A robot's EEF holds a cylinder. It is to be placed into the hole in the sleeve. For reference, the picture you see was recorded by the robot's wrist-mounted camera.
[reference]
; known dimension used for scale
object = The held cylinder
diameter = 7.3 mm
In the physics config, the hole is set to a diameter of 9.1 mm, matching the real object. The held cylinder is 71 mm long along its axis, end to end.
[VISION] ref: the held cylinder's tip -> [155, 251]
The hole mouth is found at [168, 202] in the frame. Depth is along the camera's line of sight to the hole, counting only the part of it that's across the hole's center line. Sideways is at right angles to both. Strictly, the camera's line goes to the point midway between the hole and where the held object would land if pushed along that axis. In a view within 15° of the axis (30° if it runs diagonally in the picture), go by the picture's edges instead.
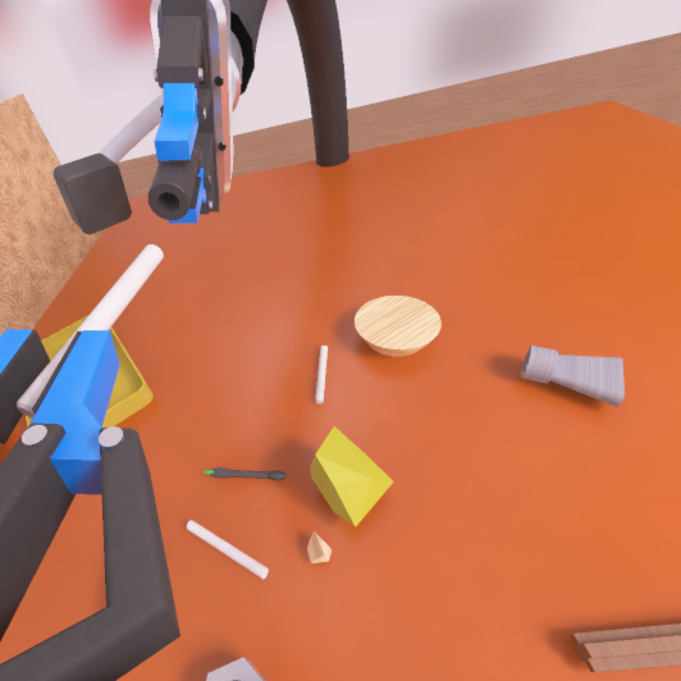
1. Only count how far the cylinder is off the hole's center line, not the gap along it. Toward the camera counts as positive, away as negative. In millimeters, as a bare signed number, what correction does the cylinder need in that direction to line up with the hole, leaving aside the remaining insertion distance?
4.4

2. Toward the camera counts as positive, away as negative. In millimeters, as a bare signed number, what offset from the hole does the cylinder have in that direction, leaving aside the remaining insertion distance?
-4.4

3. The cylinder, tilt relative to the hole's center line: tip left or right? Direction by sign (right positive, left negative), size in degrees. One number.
16

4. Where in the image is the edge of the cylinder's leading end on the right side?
[162, 254]

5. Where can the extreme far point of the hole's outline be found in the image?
[166, 211]

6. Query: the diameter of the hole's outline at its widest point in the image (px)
23 px

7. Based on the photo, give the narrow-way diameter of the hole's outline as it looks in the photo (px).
19 px

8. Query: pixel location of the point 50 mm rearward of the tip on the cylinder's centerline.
[75, 351]

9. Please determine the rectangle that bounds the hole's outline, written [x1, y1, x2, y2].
[157, 192, 179, 212]

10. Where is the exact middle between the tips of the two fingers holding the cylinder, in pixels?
[64, 348]

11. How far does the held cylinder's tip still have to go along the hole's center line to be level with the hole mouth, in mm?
26.9 mm

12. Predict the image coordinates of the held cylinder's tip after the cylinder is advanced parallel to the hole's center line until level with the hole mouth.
[166, 211]

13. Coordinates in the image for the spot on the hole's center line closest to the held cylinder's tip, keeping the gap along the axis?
[157, 242]

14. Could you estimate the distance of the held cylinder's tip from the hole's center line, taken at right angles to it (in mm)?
4.4 mm
